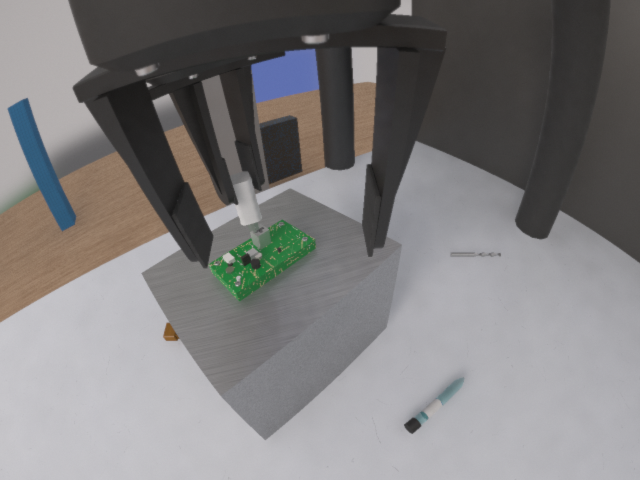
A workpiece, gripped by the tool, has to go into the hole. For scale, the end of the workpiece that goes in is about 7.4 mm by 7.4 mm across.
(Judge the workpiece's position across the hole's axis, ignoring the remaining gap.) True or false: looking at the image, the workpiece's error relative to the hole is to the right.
False
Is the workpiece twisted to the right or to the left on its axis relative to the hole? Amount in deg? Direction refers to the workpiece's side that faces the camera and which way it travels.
Can't tell exactly from this view: probably between 56 degrees left and 17 degrees left. I'd look again from closer, or from another side.
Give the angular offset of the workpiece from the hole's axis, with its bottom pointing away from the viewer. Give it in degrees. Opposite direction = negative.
2
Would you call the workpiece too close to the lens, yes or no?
Yes
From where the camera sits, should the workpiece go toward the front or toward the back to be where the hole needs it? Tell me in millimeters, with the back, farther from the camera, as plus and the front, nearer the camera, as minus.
+2 mm
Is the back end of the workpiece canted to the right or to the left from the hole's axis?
Left
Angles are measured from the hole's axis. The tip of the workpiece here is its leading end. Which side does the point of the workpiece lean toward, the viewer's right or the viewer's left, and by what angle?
The viewer's right, 3°
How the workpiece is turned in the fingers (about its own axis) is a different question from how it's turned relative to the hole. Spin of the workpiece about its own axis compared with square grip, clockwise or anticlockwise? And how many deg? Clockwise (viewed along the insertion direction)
Can't tell exactly from this view: somewhere between 41 degrees clockwise and 1 degree clockwise. I'd look again from closer, or from another side.
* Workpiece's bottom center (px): [254, 229]
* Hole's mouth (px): [259, 230]
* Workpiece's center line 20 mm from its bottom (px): [247, 207]
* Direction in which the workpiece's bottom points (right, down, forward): [0.10, 0.73, 0.67]
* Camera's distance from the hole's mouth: 22.3 cm
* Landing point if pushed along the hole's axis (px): [255, 232]
